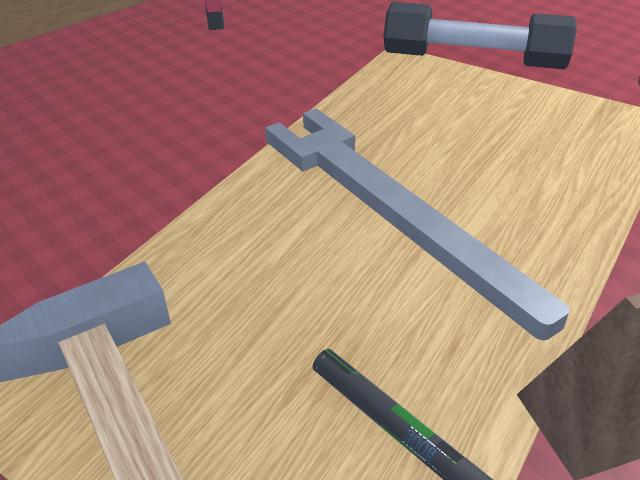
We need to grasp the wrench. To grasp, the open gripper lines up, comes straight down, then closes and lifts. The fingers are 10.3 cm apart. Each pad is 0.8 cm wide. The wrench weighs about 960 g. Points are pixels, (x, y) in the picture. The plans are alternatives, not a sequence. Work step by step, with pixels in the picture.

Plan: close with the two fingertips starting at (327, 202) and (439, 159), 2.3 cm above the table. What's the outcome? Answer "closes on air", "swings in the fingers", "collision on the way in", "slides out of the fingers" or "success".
Way in: clear.
Between the pads: nothing. They close 0.8 cm short of it.
Answer: closes on air

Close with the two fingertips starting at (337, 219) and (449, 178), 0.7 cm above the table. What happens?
Way in: clear.
The fingers overlap it by 0.8 cm from their tips.
Width at the pads: 2.5 cm
Once gripped, the pads press on it about 5° from head-on.
Weight: about 960 g
Center of mass: (389, 198), 0.2 cm horizontally from the middle of where it's gripped
The pads can hold that.
Answer: It's held firmly, and lifts cleanly.

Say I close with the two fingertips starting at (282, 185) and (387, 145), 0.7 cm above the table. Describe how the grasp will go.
Way in: clear.
The fingers overlap it by 0.8 cm from their tips.
Width at the pads: 2.4 cm
Once gripped, the pads press on it about 5° from head-on.
Weight: about 960 g
Center of mass: (389, 198), 6.2 cm horizontally from the middle of where it's gripped
That's more twist than the pads can resist.
Answer: It swings in the fingers, since they grip too far from its center of mass.

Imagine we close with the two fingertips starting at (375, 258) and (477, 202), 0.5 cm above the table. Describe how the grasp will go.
Way in: clear.
The fingers overlap it by 1.0 cm from their tips.
Width at the pads: 2.5 cm
Once gripped, the pads press on it head-on.
Weight: about 960 g
Center of mass: (389, 198), 4.4 cm horizontally from the middle of where it's gripped
That's more twist than the pads can resist.
Answer: It swings in the fingers, since they grip too far from its center of mass.

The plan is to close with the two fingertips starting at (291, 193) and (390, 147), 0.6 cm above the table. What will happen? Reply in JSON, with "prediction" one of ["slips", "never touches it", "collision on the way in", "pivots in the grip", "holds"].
Way in: clear.
The fingers overlap it by 0.8 cm from their tips.
Width at the pads: 2.4 cm
Once gripped, the pads press on it head-on.
Weight: about 960 g
Center of mass: (389, 198), 5.3 cm horizontally from the middle of where it's gripped
That's more twist than the pads can resist.
Answer: {"prediction": "pivots in the grip"}
